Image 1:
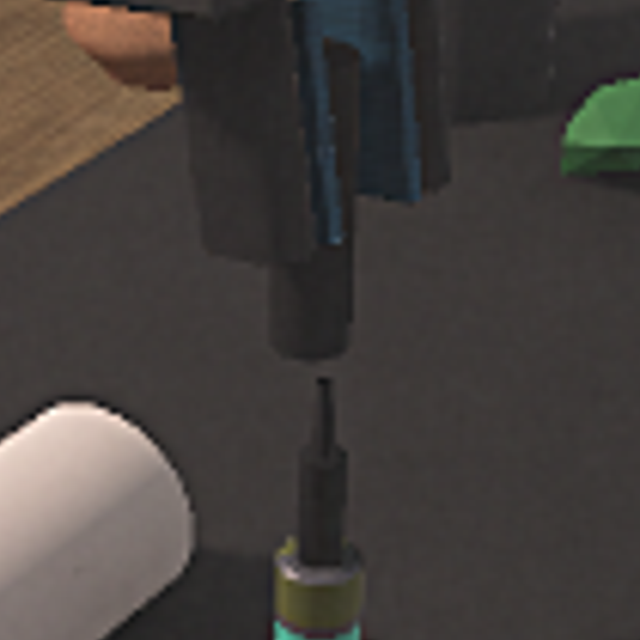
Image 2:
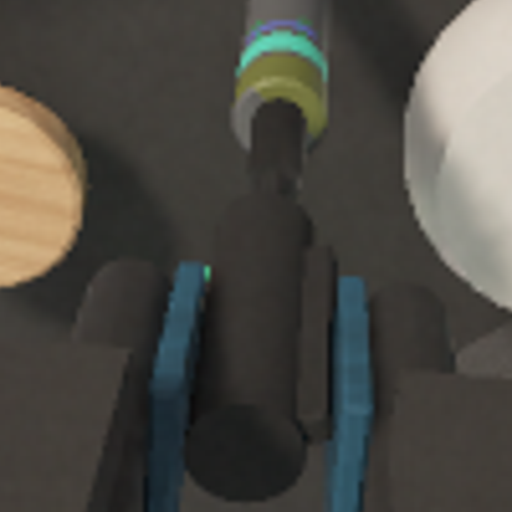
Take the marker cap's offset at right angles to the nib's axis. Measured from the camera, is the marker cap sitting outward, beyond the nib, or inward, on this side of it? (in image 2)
Inward
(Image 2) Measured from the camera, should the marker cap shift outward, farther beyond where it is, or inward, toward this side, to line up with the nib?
Outward
